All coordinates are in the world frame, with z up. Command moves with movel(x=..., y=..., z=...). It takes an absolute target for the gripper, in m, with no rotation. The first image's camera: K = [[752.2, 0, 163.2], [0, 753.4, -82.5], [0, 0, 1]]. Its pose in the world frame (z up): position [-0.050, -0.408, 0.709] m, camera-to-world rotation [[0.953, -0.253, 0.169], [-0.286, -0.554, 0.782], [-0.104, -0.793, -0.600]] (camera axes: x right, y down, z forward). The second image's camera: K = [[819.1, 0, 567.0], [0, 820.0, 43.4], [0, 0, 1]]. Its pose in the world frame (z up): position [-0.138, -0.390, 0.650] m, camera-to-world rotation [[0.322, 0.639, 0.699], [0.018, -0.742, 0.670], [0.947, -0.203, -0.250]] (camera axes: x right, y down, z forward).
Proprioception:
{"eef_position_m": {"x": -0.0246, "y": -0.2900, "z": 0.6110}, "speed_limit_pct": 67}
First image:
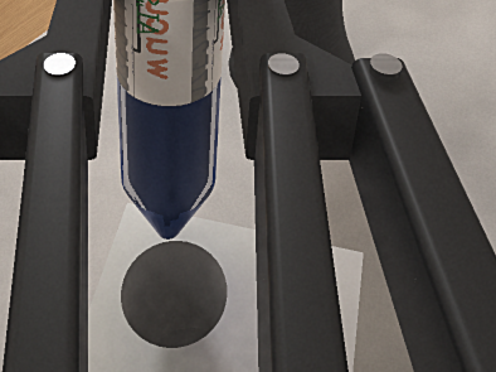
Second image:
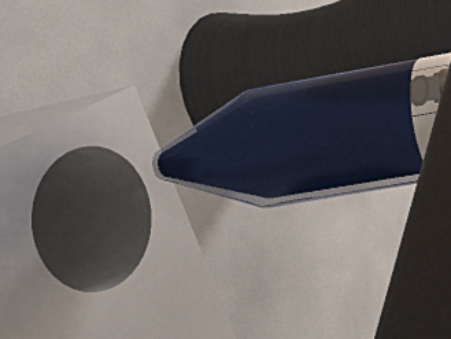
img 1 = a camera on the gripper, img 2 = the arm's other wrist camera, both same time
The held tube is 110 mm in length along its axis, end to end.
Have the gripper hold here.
movel(x=-0.0246, y=-0.2900, z=0.6110)

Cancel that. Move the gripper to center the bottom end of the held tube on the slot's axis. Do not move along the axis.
movel(x=-0.0275, y=-0.3019, z=0.6110)
